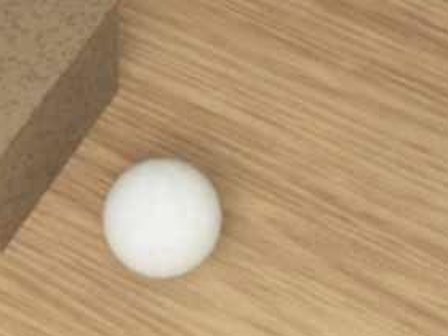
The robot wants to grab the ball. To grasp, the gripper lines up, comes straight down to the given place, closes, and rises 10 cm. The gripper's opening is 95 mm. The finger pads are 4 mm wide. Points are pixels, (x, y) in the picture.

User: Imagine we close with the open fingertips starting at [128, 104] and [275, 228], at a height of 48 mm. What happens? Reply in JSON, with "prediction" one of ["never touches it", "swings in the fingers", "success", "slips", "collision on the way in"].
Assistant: {"prediction": "never touches it"}
